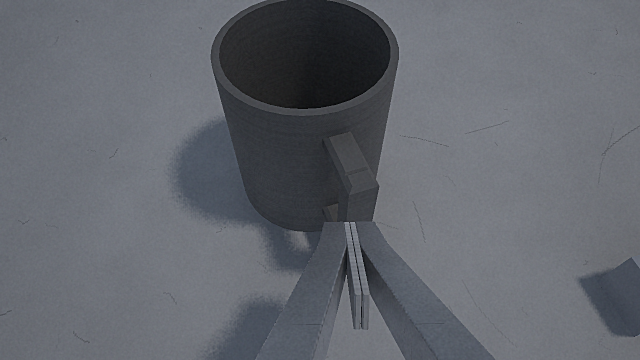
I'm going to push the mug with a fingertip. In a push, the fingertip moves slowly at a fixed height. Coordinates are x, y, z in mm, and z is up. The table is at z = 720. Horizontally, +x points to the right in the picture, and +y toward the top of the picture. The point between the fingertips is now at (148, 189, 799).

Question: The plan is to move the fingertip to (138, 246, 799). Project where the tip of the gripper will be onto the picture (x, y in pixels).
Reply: (320, 112)

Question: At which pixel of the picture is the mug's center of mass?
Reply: (311, 138)

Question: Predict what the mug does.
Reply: It slides along with almost no turn.

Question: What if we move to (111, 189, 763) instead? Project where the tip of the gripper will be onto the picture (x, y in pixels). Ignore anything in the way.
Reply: (253, 277)

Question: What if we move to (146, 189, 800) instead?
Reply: (342, 235)

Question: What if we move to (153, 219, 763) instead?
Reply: (354, 212)

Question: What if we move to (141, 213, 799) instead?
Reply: (328, 178)
